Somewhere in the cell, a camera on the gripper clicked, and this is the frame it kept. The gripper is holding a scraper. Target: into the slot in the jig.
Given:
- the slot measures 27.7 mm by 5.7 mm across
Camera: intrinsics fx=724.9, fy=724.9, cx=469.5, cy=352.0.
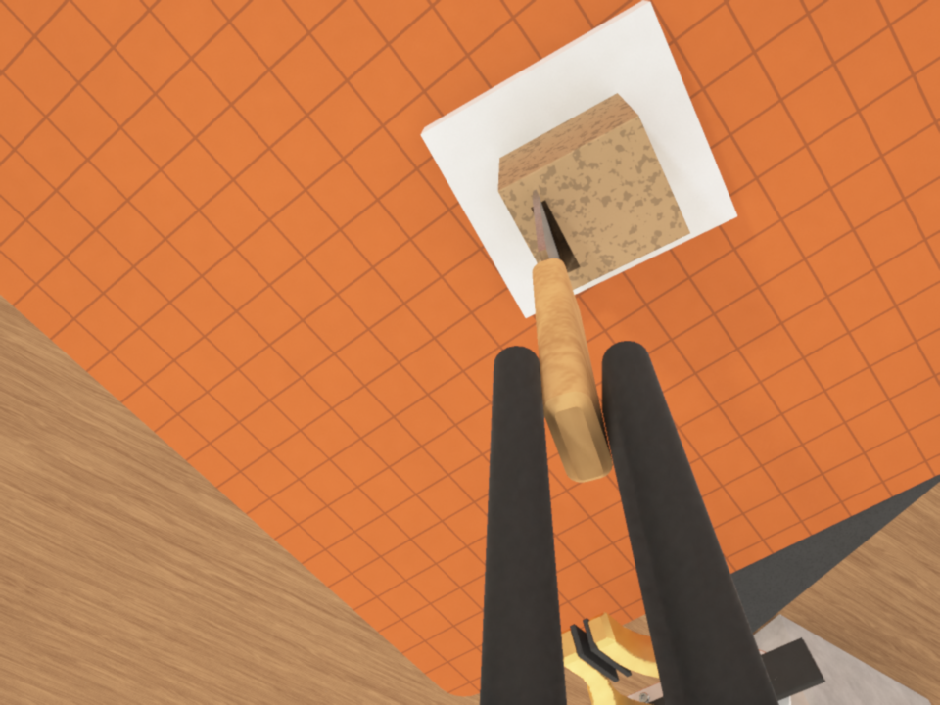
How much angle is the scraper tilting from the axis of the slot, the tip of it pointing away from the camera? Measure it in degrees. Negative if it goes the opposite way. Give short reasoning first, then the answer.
Tip at (545, 222)
50 mm back along its center line: (553, 275)
If it were straight, that would be at (553, 275)
The difference has a component of 0.0 px away from the camera
At about 3.29 px/mm, that's 0.0 / 3.29 = 0.0 mm
Its tail end leans asin(0.0 / 50) = 0° that way
Answer: 0

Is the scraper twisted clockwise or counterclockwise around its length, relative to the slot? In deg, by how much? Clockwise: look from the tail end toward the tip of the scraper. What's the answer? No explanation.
9 deg clockwise

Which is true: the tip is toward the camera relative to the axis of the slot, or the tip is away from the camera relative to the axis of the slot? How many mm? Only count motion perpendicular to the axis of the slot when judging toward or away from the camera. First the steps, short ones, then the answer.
Tip at (545, 222), slot at (555, 237)
Gap along the axis ≈ 1.6 mm
Pushed straight in, it lands at (545, 220)
Its miss has a component of 18.6 px toward the camera
Scale that way ≈ 2.76 px/mm
Offset = 18.6 / 2.76 = 6.7 mm
Answer: 6.7 mm toward

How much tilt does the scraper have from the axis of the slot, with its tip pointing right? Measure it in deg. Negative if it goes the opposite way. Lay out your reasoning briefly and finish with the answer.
Tip at (545, 222)
50 mm back along its center line: (553, 275)
If it were straight, that would be at (553, 275)
The difference has a component of 0.0 px left
At about 3.55 px/mm, that's 0.0 / 3.55 = 0.0 mm
Its tail end leans asin(0.0 / 50) = 0° that way
Answer: 0

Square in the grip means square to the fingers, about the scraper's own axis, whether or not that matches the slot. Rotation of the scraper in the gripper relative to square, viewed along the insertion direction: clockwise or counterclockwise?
Counterclockwise

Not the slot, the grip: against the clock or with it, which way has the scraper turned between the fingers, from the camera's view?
against
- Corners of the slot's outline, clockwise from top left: (530, 207), (545, 199), (580, 266), (565, 274)
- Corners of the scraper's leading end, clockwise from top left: (533, 190), (536, 189), (557, 252), (554, 253)
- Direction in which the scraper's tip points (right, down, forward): [0.05, -0.46, 0.89]
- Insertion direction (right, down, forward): [0.05, -0.46, 0.89]
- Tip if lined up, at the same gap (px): (556, 239)
